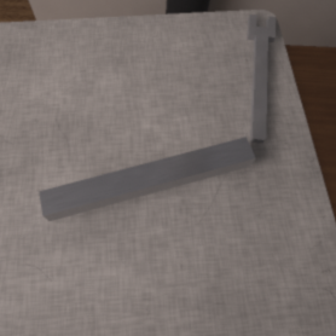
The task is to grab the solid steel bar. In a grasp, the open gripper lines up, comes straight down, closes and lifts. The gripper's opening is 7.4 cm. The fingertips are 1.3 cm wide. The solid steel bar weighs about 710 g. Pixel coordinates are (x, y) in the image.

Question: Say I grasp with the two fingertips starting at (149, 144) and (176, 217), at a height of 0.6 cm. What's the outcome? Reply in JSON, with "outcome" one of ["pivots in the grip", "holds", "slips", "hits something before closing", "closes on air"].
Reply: {"outcome": "holds"}
